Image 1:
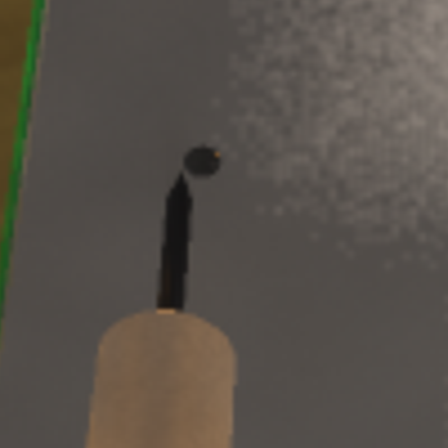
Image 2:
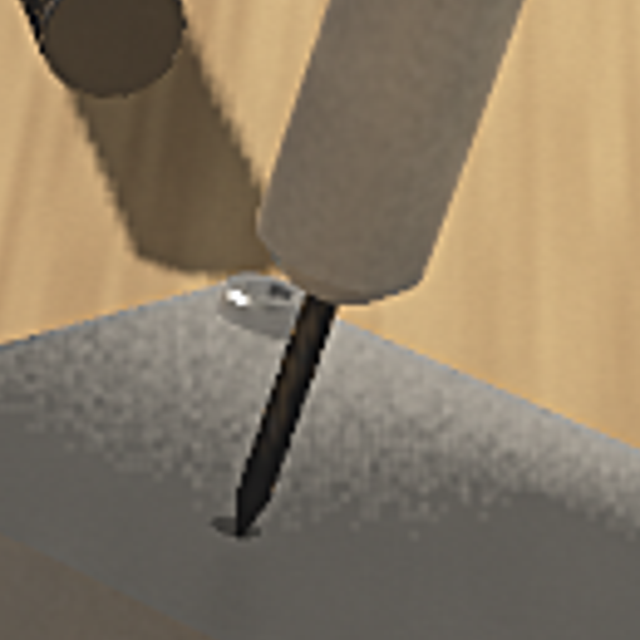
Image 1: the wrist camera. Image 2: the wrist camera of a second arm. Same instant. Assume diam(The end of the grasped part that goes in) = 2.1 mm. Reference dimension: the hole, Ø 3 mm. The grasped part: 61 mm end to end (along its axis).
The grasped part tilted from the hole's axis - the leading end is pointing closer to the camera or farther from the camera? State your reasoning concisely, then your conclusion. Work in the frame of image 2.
If it were straight, the grasped part would be seen about 67° from end-on
It's seen about 60° from end-on
Its rear end leans 67 - 60 = 7° closer to the camera, so its leading end points farther from the camera
Final answer: Farther
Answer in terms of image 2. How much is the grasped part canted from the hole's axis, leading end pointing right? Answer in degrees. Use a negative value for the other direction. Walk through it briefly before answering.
Leading end at (238, 538)
30 mm back along its center line: (396, 85)
If it were straight, that would be at (348, 49)
The difference has a component of 54.6 px right
At about 18.22 px/mm, that's 54.6 / 18.22 = 3.0 mm
Its rear end leans asin(3.0 / 30) = 6° that way, so its leading end points left
Final answer: -6
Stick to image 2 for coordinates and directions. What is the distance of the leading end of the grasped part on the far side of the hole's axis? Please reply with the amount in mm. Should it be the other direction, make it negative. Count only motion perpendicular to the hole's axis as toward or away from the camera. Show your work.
Image 2: leading end at (238, 538), hole at (235, 527)
Image 1: leading end at (181, 174), hole at (202, 162)
Let g be the gap along the axis, d the offset away from image 2's camera, and s the offset to the right in image 2
s ≈ 0.3 mm
In image 2 it looks -0.6 mm out along the axis: 0.92 g + 0.38 d = -0.6
In image 1 it looks -1.7 mm across the axis (right is positive): 0.95 d + 0.33 s = -1.7
Solving: g = 0.1 mm, d = -1.9 mm
Final answer: -1.9
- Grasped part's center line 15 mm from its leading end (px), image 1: (170, 310)
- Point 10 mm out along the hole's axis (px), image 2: (270, 371)
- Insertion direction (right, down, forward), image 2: [-0.20, 0.88, 0.43]
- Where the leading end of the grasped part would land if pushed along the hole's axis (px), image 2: (238, 540)
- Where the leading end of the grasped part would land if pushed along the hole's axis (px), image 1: (181, 172)
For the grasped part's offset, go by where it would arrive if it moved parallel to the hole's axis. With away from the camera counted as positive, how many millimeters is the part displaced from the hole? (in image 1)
1.0 mm
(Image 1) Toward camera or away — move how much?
1.0 mm toward the camera.
